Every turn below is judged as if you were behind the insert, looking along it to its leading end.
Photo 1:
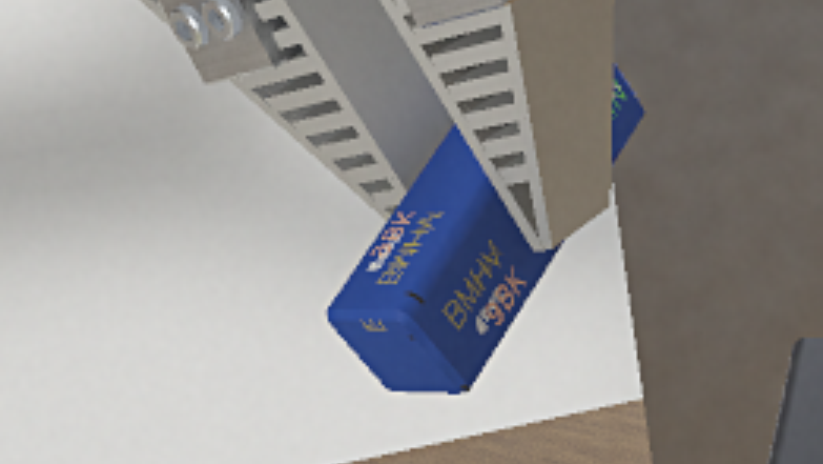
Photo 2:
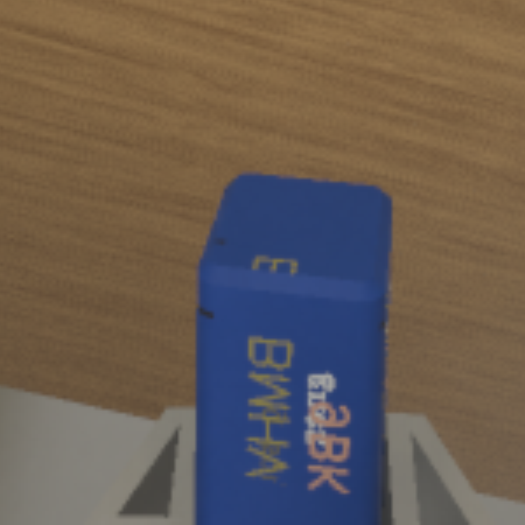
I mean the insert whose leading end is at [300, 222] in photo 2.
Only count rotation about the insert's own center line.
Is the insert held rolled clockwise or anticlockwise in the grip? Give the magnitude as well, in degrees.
7° anticlockwise

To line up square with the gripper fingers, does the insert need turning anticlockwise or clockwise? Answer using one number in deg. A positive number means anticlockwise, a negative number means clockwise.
-7
